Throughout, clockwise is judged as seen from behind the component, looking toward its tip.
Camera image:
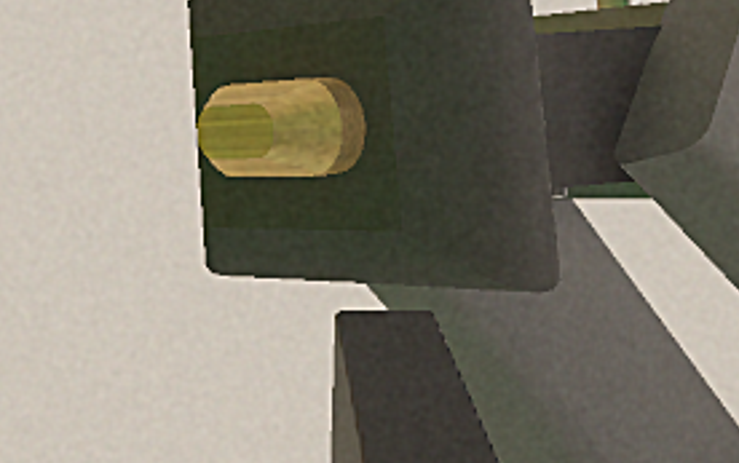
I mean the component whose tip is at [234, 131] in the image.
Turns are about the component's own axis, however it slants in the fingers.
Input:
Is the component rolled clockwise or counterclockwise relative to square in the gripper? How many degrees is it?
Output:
11 degrees counterclockwise
